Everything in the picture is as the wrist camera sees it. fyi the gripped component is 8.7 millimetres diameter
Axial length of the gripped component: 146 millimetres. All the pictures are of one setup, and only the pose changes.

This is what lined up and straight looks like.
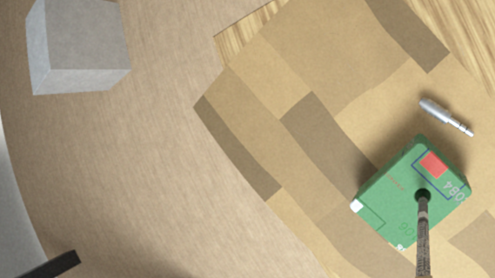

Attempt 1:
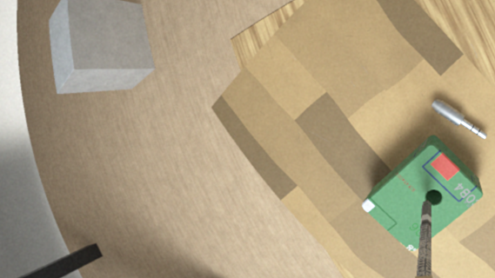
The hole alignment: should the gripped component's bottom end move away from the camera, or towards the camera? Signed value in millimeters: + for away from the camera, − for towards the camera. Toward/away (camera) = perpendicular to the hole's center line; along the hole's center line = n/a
-2
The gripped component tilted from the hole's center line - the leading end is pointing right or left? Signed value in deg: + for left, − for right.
3
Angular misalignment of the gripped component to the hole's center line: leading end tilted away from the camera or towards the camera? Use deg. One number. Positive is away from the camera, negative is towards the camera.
2

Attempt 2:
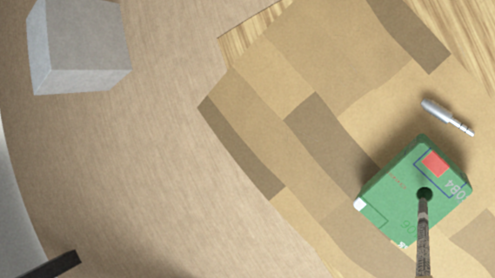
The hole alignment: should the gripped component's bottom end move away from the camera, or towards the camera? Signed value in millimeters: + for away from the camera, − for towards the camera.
0
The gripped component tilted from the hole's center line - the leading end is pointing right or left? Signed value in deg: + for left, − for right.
0
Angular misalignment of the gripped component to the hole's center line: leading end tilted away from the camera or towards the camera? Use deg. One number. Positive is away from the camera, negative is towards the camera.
1

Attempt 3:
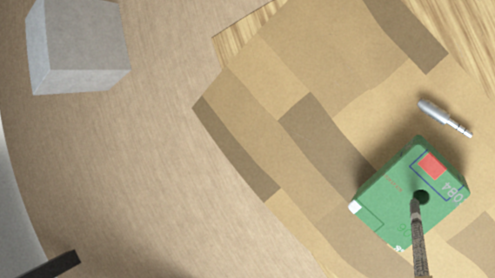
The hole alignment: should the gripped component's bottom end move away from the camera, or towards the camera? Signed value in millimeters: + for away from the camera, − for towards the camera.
-1
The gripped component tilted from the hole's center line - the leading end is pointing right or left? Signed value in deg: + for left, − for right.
4
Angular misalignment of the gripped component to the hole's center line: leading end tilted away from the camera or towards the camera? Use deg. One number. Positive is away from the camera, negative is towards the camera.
1

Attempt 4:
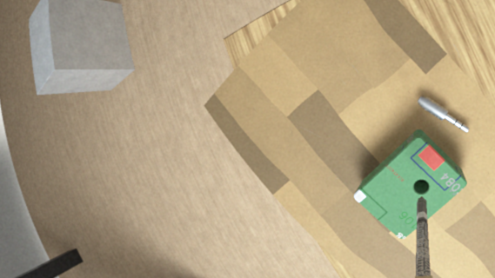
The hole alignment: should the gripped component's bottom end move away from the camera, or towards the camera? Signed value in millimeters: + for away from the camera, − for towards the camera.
0
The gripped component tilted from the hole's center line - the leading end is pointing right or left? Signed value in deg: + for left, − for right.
0
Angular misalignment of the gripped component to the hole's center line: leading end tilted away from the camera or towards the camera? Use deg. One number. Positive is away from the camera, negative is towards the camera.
0

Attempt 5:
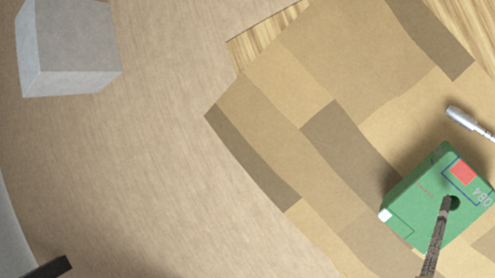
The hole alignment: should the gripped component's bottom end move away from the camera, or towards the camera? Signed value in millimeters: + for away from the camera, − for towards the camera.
11
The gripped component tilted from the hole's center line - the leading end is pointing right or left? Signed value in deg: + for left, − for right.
-12

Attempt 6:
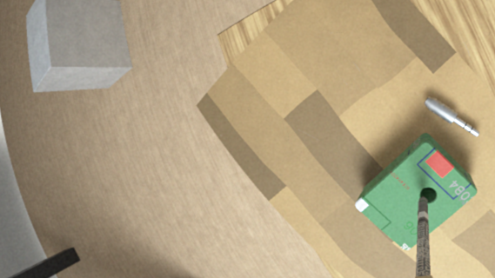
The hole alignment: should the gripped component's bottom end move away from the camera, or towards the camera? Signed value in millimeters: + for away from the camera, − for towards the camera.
0
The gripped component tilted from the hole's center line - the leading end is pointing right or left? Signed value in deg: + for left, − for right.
0
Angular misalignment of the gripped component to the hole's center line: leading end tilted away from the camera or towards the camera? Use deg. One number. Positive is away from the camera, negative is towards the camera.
0

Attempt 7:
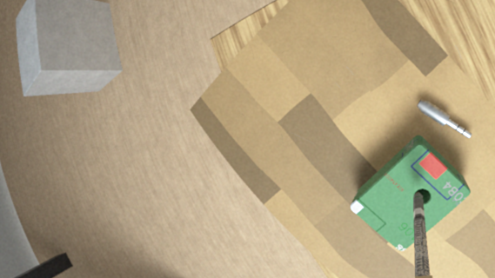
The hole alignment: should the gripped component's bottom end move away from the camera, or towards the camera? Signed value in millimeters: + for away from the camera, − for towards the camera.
7
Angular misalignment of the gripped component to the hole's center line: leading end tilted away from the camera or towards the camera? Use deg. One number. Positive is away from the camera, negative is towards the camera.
-2
